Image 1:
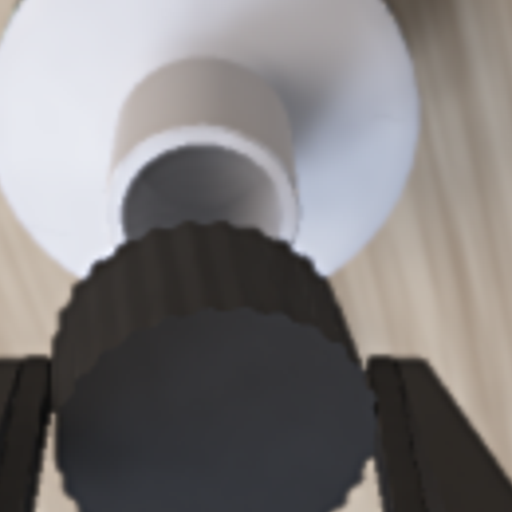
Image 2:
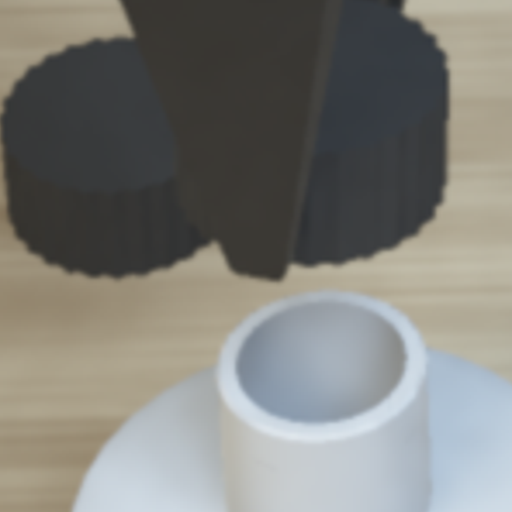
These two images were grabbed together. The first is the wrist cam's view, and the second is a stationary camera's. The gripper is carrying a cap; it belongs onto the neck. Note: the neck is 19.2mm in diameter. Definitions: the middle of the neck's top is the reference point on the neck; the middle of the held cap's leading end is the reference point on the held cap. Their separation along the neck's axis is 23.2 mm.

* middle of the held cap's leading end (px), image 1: (199, 350)
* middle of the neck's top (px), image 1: (201, 217)
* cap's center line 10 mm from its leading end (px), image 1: (213, 424)
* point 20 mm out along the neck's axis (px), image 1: (200, 329)
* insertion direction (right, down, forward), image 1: [0.00, -0.46, 0.89]
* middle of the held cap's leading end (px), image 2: (312, 184)
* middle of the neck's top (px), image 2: (321, 362)
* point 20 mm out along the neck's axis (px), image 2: (313, 208)
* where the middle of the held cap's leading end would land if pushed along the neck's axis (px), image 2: (321, 363)
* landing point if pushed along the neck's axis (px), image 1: (200, 218)
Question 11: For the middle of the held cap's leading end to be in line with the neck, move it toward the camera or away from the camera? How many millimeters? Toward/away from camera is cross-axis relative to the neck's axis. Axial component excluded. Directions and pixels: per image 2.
away, 0.1 mm
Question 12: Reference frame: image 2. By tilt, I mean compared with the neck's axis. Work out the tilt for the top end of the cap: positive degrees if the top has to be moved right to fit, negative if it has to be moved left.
-3°
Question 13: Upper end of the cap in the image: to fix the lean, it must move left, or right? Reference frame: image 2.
left
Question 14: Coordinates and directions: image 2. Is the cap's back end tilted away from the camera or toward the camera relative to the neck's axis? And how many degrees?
away, 6°
